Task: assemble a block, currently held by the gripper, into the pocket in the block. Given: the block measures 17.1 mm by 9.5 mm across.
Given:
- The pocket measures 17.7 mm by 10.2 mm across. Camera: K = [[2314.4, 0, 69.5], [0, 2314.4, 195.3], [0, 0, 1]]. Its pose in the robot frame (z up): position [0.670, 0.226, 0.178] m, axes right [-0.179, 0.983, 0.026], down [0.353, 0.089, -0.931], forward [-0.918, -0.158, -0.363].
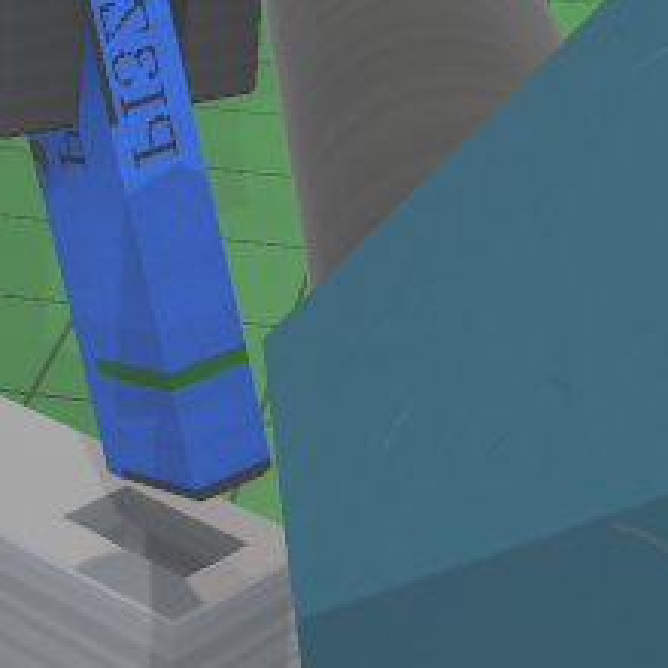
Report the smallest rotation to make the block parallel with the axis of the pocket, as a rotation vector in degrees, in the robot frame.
[-16, 7, 0]
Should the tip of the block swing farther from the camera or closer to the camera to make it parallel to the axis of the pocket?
Farther
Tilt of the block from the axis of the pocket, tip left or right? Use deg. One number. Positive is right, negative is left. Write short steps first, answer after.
Tip at (190, 477)
30 mm back along its center line: (126, 201)
If it were straight, that would be at (204, 208)
The difference has a component of 78.5 px left
At about 10.0 px/mm, that's 78.5 / 10.0 = 7.8 mm
Its tail end leans asin(7.8 / 30) = 15° that way, so its tip points right
Final answer: +15
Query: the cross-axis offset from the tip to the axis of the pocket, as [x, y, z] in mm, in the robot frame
[-3.5, -3.9, 0.0]
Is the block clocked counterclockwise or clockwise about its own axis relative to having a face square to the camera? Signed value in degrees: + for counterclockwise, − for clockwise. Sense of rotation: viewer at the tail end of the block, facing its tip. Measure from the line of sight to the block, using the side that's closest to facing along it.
+30
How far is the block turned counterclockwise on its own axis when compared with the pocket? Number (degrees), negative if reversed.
-14
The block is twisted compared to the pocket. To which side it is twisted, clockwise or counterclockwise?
Clockwise
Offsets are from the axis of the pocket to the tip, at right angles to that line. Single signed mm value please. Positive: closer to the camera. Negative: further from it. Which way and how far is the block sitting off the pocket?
3.9
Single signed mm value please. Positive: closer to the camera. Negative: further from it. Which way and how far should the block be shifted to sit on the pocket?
-3.9
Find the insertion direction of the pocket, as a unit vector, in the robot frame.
[0.00, 0.00, -1.00]
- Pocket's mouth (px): (154, 530)
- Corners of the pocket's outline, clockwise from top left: (61, 516), (126, 485), (249, 544), (185, 578)
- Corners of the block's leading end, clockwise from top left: (121, 478), (180, 453), (262, 475), (201, 502)
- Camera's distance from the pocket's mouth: 25.0 cm
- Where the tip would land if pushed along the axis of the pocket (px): (186, 550)
